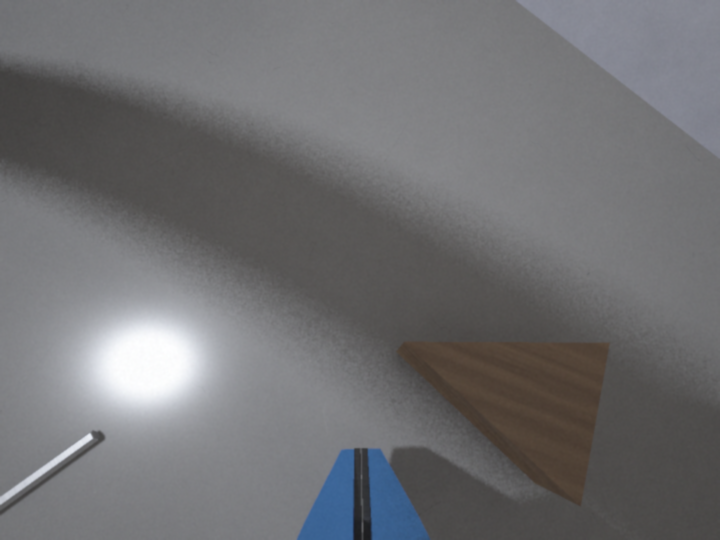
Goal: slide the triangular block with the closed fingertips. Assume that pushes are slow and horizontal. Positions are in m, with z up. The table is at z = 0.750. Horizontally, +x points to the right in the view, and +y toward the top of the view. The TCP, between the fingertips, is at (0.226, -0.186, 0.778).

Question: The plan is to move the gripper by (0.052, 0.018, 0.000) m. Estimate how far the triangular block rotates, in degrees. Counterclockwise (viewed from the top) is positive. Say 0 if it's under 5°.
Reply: 0

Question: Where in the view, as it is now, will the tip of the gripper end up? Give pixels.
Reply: (502, 404)

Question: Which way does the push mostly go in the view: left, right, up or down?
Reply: right

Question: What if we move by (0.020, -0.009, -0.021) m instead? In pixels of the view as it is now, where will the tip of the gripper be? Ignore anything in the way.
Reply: (411, 475)

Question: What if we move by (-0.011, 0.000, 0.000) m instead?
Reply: (330, 459)

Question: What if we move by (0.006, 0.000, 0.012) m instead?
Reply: (380, 466)

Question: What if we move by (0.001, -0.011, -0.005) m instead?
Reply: (365, 491)
